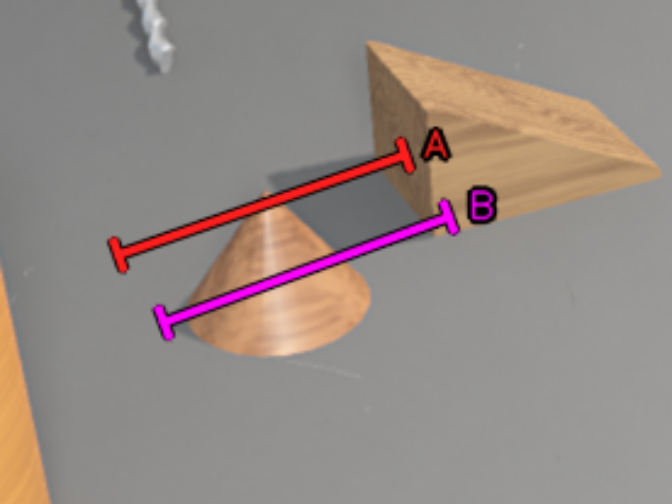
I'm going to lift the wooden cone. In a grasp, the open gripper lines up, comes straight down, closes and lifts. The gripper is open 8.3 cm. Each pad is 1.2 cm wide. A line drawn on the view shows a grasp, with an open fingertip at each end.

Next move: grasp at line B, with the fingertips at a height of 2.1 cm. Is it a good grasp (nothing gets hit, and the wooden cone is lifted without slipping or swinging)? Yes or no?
No
